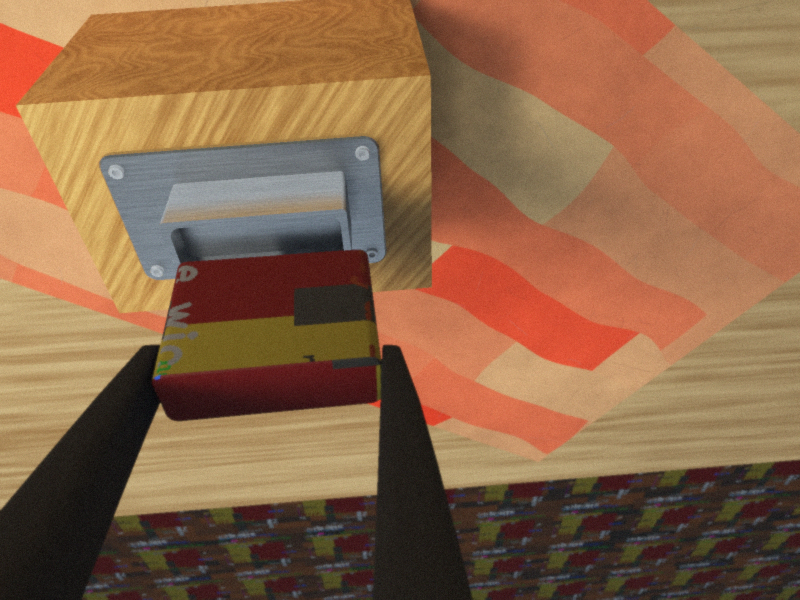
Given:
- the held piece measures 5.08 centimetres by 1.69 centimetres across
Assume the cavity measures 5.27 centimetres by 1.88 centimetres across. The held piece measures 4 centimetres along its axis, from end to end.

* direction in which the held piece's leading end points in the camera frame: [-0.12, -0.68, 0.72]
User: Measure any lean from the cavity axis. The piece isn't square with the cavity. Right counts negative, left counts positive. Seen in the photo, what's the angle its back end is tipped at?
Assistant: -2°
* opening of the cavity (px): (259, 246)
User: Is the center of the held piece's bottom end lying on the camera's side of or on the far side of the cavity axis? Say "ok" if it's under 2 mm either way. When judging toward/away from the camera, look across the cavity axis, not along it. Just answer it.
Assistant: camera's side
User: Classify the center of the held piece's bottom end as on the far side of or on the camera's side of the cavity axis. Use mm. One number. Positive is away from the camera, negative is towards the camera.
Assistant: -11.2
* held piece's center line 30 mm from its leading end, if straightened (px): (268, 360)
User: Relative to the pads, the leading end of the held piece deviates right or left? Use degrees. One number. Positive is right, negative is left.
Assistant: -7
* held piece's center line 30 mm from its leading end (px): (273, 359)
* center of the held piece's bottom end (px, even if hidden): (277, 278)
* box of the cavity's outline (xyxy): [172, 217, 343, 273]
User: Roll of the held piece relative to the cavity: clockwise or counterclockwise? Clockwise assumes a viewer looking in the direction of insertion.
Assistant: clockwise
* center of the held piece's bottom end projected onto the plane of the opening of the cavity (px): (283, 220)
